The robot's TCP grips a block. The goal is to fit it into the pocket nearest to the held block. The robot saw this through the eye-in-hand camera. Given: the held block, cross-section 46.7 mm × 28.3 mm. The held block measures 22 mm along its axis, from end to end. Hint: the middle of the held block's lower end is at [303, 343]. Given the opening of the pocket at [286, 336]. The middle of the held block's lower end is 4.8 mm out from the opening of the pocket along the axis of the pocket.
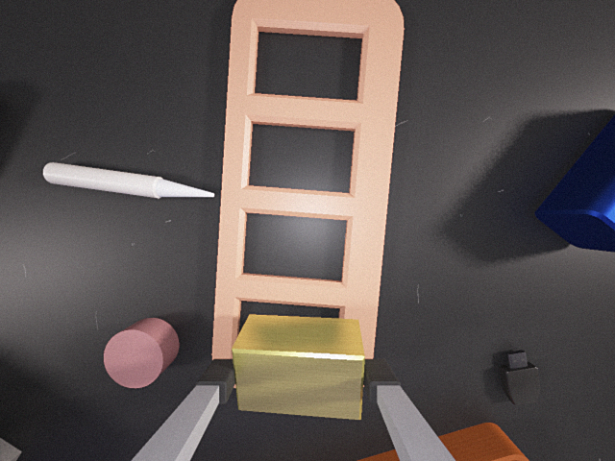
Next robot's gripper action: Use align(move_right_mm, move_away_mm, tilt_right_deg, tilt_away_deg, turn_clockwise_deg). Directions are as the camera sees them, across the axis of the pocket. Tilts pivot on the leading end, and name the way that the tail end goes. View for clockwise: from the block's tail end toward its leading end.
align(-8.0, 0.4, 3, -13, 4)
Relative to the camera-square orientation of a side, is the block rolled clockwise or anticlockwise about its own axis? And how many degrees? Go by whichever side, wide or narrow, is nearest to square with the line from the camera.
8 deg anticlockwise
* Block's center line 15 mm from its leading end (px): [299, 370]
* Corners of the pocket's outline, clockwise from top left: [238, 301], [340, 310], [335, 371], [234, 362]
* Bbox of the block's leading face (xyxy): [252, 315, 356, 370]
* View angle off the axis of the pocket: 26 deg
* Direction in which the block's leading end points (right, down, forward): [0.09, -0.27, 0.96]
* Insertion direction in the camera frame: [0.02, -0.05, 1.00]
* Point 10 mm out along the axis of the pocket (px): [284, 347]
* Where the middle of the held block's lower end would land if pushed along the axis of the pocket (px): [304, 338]
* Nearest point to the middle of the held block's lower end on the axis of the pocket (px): [285, 341]
